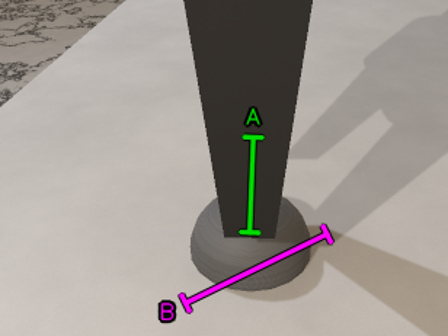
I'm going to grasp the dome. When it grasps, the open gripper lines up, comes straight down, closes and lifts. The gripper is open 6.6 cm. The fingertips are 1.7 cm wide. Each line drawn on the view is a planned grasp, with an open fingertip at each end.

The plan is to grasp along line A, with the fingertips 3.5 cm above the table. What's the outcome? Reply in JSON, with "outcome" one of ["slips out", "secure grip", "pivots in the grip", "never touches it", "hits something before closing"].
{"outcome": "never touches it"}
